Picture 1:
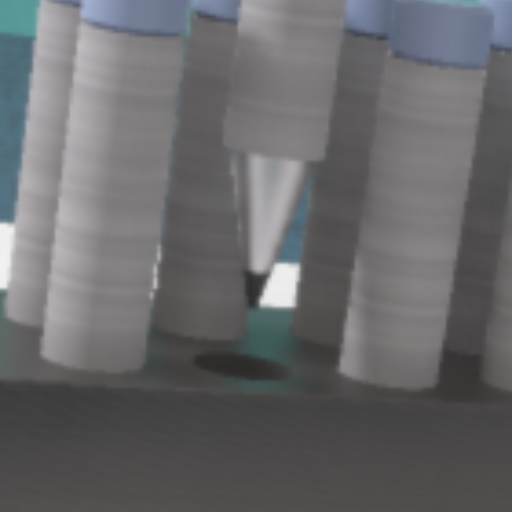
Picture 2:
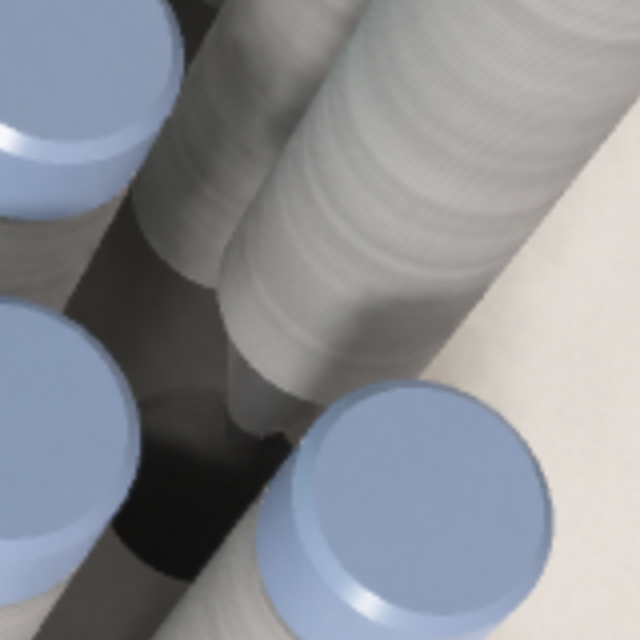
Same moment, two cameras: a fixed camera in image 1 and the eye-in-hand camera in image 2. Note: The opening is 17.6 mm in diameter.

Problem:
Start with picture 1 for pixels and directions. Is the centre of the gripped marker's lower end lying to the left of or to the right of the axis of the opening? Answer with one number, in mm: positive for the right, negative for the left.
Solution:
0
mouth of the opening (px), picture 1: (243, 366)
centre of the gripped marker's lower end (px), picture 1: (252, 307)
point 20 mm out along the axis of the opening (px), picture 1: (259, 252)
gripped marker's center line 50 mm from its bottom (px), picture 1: (292, 12)
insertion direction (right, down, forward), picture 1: [-0.15, 0.95, 0.28]
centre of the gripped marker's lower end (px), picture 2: (236, 437)
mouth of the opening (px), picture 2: (202, 484)
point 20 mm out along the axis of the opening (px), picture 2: (268, 391)
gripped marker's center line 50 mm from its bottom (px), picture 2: (429, 157)
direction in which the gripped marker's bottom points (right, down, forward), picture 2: [-0.37, 0.39, 0.84]
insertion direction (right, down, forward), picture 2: [-0.37, 0.39, 0.84]
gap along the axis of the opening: 10 mm
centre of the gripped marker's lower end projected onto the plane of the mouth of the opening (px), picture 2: (203, 483)
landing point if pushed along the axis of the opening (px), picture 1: (243, 366)
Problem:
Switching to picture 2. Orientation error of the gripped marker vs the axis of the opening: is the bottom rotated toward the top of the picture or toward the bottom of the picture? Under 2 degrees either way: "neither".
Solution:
neither
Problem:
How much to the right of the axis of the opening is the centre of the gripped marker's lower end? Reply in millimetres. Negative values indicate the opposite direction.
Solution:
0
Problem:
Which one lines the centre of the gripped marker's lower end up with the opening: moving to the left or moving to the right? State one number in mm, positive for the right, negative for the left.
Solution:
0
